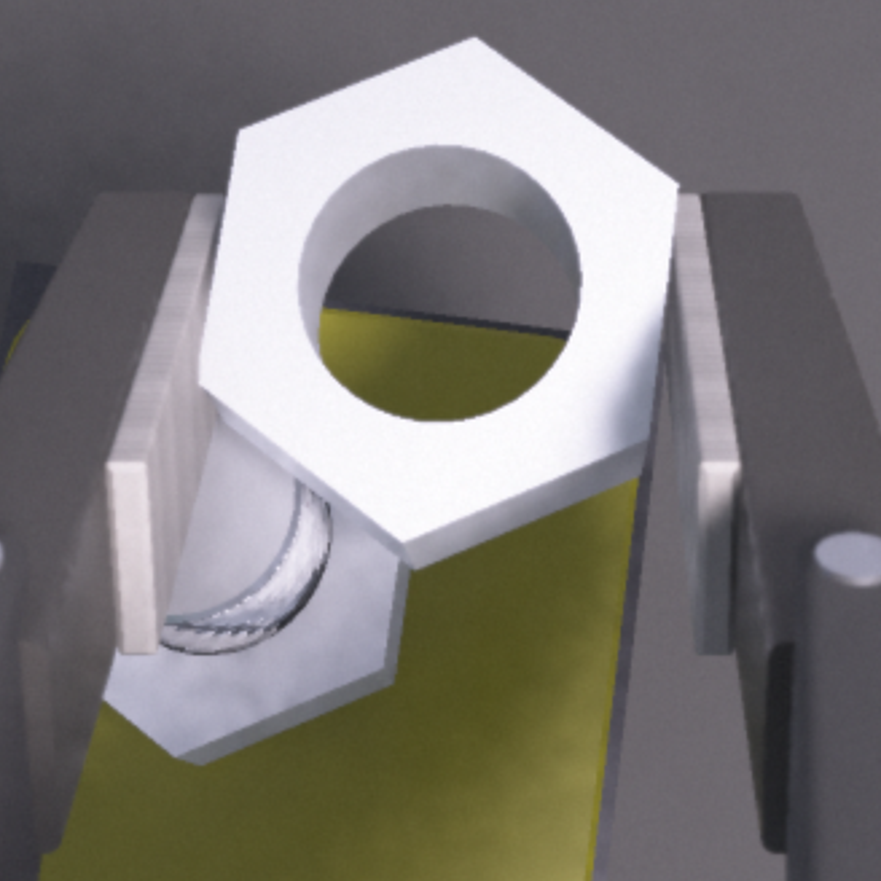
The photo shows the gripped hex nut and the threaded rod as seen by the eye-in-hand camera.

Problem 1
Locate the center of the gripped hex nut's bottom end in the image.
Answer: (449, 331)

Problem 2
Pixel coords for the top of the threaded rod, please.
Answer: (176, 494)

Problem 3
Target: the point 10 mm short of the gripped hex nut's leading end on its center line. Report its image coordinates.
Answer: (443, 303)

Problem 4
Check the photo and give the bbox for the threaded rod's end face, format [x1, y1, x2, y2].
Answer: [58, 377, 294, 615]

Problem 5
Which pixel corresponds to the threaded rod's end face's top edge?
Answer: (181, 377)

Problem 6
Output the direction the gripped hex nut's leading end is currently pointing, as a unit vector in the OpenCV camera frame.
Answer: [0.01, 0.31, 0.95]

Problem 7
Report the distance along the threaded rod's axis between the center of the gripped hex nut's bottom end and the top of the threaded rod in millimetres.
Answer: Unclear from nearly end-on: roughly 0 to 5 mm. A look from the side would help.

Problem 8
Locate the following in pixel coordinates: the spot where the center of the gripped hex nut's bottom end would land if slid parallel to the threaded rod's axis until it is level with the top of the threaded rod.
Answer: (449, 334)

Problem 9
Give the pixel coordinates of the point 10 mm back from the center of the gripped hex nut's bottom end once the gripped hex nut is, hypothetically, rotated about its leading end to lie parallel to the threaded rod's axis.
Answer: (444, 303)

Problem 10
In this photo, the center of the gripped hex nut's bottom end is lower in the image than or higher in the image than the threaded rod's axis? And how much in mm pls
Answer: Higher, 12.5 mm

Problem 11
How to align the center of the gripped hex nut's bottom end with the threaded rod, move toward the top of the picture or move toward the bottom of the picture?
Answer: Down

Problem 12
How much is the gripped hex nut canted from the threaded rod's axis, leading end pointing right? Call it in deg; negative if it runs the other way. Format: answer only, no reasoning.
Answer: 0.3

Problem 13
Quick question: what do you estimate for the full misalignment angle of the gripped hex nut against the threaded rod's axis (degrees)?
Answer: 0.3°
